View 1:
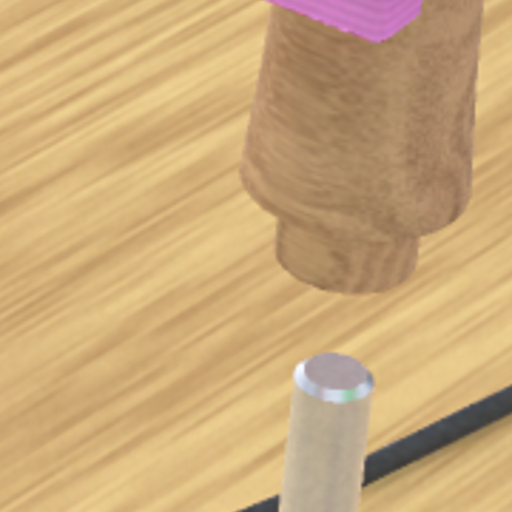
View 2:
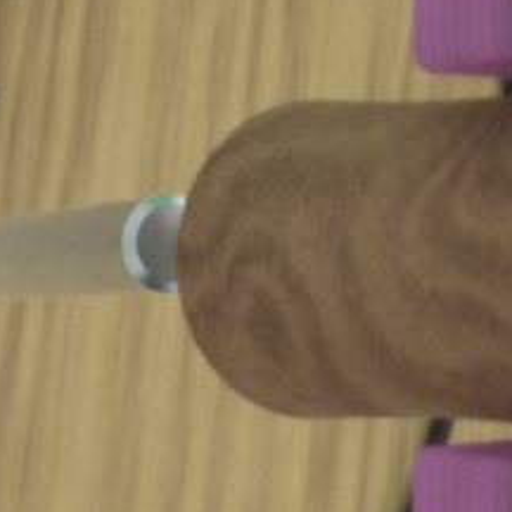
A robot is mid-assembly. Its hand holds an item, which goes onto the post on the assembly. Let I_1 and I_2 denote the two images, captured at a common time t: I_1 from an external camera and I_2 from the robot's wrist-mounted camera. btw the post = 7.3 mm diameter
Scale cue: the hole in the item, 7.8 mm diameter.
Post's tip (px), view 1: (335, 371)
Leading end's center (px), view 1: (345, 257)
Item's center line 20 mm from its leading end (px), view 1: (369, 64)
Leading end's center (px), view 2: (259, 258)
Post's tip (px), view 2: (172, 243)
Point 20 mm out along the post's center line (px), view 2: (307, 230)
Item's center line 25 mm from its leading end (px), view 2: (469, 258)
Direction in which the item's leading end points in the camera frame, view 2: [-0.60, 0.05, 0.80]
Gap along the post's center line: 11.2 mm
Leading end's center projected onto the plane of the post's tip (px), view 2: (187, 264)
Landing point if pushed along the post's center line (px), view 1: (332, 358)
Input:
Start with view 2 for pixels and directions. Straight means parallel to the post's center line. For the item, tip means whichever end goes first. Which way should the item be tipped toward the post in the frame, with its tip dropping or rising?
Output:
dropping
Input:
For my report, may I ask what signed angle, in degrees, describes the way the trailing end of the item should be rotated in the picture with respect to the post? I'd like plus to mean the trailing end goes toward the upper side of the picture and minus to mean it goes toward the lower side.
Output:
+2°
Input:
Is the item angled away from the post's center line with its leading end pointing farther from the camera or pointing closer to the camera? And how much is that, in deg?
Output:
0 degrees
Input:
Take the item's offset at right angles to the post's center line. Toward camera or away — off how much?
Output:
1.1 mm away from the camera.
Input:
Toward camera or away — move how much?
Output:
1.1 mm toward the camera.
